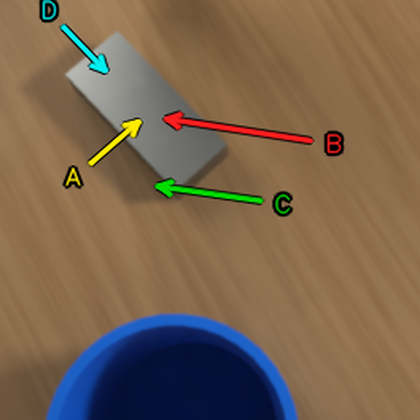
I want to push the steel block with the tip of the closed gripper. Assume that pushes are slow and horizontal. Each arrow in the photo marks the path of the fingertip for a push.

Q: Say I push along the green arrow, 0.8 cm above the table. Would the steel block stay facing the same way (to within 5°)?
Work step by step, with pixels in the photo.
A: The push goes from (260, 200) to (158, 186).
In the photo, it goes mostly left.
The center of mass is at (148, 115).
The push's line passes below the center of mass.
Pushing left, below the center of mass, turns it clockwise.
Answer: No.
